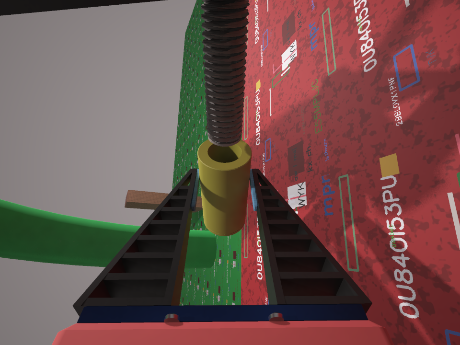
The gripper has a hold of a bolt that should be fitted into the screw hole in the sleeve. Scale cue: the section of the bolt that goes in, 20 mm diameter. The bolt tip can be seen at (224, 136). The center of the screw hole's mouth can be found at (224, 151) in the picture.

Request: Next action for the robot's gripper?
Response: It's lined up and straight, so push it straight in.
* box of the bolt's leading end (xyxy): [208, 128, 240, 146]
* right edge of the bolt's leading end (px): (240, 136)
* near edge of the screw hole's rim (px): (224, 162)
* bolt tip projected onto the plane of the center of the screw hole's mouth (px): (224, 151)
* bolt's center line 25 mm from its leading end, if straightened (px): (224, 96)
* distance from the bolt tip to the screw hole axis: 0 mm
